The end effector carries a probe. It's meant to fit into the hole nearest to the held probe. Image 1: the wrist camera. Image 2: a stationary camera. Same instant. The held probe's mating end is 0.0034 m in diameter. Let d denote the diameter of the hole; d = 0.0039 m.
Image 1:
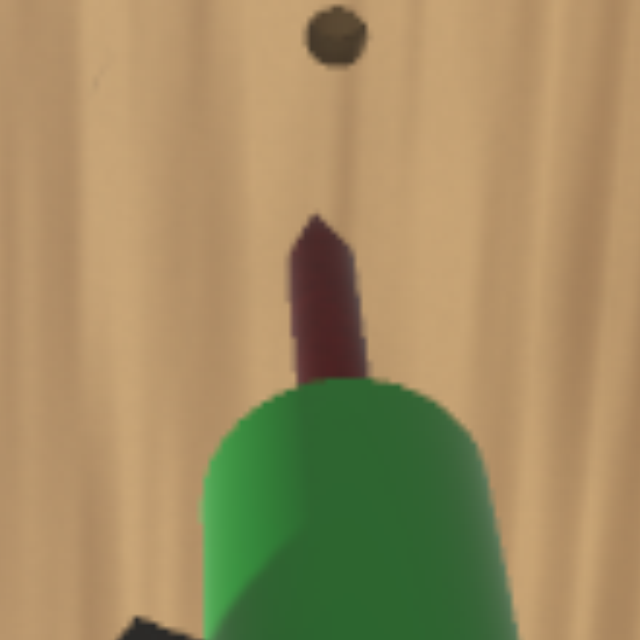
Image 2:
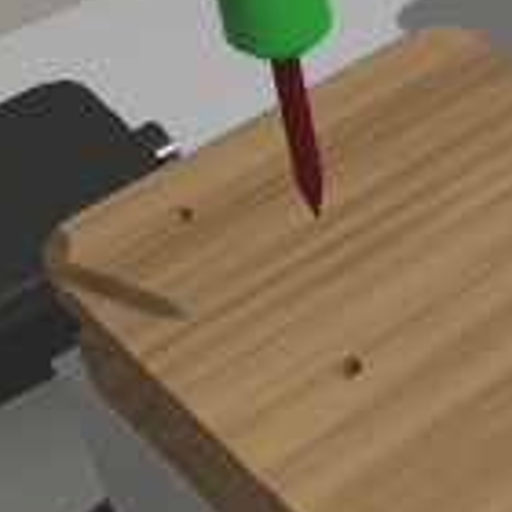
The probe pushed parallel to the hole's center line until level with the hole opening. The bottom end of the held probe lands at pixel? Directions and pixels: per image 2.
[357, 364]
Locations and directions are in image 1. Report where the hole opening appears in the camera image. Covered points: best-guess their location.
[336, 37]
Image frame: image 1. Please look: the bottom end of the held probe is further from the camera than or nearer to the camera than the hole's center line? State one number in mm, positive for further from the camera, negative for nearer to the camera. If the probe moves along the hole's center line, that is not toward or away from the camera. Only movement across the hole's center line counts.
1.4
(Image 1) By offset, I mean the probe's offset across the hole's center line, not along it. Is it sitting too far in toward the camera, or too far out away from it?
Too far out away from it
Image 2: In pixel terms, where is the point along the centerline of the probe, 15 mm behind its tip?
[296, 114]
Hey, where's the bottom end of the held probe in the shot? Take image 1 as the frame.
[315, 218]
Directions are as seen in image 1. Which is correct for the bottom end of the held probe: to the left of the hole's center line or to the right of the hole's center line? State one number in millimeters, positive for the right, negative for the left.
-0.6
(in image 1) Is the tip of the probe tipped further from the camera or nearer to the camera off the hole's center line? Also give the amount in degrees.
5.0° nearer
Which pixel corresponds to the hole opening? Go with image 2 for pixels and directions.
[346, 367]
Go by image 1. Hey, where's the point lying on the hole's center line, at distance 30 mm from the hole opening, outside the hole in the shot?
[327, 217]
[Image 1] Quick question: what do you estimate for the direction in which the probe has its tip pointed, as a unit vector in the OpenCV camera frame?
[-0.02, -0.49, 0.87]
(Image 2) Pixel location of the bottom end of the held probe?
[317, 216]
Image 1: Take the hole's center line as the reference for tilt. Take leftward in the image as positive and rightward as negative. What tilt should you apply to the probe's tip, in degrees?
-4.3°
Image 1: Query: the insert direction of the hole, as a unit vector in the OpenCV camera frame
[0.05, -0.41, 0.91]
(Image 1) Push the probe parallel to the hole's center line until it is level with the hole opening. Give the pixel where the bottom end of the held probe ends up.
[325, 58]
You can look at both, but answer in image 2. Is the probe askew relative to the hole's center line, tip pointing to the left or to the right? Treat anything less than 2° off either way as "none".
left
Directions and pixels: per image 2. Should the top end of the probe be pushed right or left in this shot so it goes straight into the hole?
Left.
